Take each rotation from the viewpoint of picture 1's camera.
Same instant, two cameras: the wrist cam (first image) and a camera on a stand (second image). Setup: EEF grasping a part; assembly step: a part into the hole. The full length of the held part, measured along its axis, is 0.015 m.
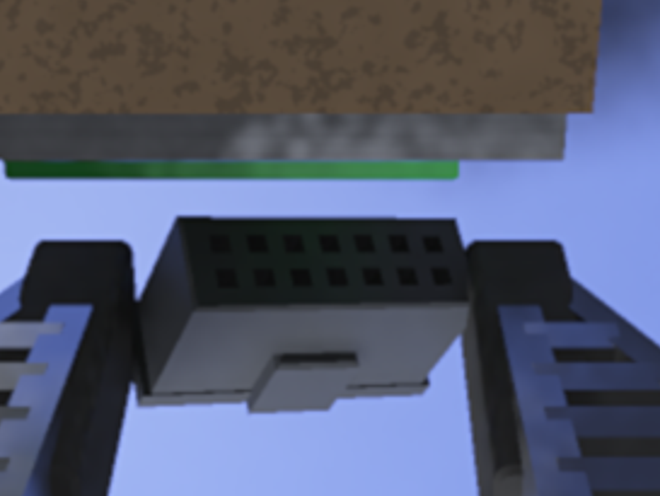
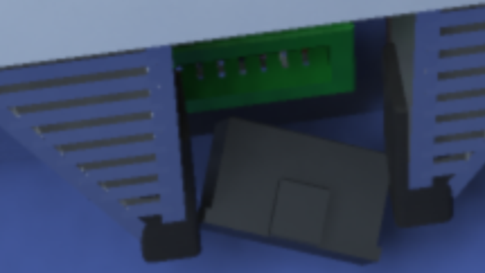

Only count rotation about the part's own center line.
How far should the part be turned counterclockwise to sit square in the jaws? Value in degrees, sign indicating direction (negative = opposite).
-12.7
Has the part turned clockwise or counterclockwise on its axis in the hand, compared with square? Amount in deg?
counterclockwise, 12.7°
